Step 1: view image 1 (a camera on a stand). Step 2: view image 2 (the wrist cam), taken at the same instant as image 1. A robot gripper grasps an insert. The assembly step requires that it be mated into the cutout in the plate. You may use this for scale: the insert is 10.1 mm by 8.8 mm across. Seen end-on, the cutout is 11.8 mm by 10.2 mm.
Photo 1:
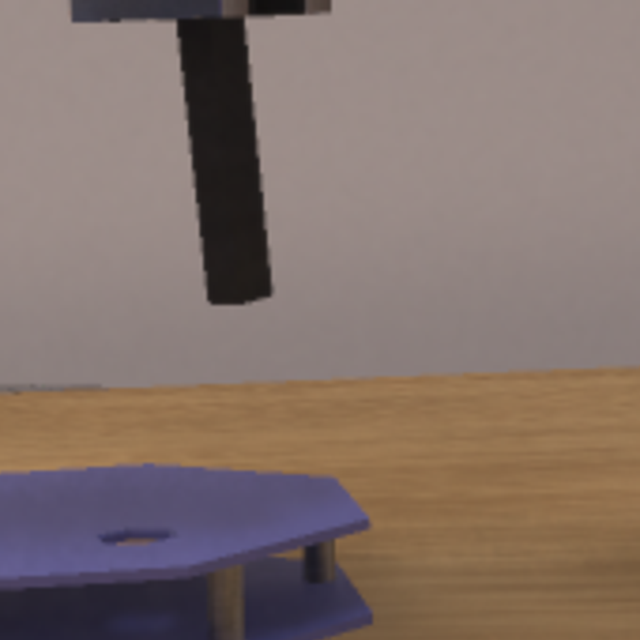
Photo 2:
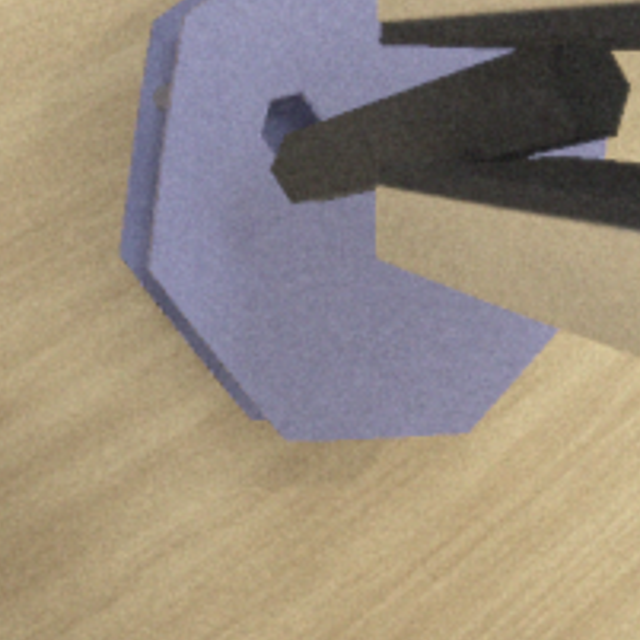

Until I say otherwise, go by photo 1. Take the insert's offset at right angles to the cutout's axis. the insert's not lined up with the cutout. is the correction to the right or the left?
to the left

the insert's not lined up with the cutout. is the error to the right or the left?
to the right

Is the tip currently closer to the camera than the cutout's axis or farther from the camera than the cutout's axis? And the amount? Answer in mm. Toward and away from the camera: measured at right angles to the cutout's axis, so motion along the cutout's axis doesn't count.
closer, 5.4 mm

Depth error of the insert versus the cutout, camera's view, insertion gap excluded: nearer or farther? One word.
nearer

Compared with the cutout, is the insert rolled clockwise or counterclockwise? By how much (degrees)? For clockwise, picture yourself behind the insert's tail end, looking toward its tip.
clockwise, 13 degrees

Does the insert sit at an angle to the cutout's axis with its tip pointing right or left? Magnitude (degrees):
right, 4 degrees

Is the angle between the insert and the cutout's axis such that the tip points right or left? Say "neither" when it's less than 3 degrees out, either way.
right

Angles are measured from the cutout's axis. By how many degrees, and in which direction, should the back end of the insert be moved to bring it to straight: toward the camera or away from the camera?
11°, away from the camera

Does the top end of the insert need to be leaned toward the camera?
No
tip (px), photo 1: (240, 296)
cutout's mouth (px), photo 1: (137, 536)
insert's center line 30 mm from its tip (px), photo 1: (216, 78)
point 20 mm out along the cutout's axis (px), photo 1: (130, 396)
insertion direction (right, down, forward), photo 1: [0.08, 0.98, 0.20]
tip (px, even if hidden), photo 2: (304, 168)
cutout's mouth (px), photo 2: (293, 127)
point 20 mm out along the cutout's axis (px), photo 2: (356, 131)
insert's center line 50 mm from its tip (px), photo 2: (554, 95)
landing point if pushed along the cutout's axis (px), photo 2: (201, 153)
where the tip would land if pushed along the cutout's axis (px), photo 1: (251, 536)

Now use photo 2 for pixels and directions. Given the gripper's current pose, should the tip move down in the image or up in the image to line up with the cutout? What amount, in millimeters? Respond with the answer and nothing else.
up, 5.7 mm

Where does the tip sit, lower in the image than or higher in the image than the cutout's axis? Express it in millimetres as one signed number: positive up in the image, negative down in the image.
-5.7
